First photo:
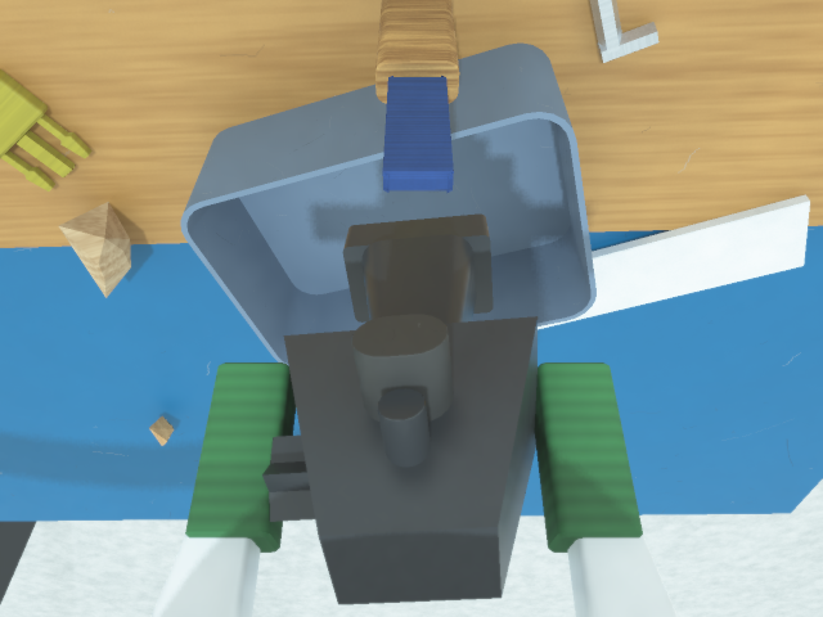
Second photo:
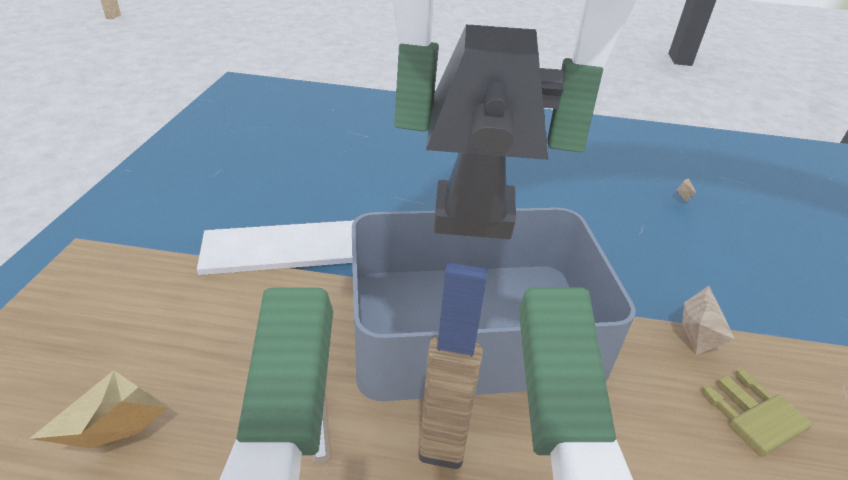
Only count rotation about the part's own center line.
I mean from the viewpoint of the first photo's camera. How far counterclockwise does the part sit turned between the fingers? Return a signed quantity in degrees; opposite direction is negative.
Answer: +6
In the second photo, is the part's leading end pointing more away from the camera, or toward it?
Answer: Away
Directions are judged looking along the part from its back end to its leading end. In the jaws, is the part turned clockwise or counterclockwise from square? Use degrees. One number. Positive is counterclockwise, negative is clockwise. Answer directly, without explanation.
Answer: +6
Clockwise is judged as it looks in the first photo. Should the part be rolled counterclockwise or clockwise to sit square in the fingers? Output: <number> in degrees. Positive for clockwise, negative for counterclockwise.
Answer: +6
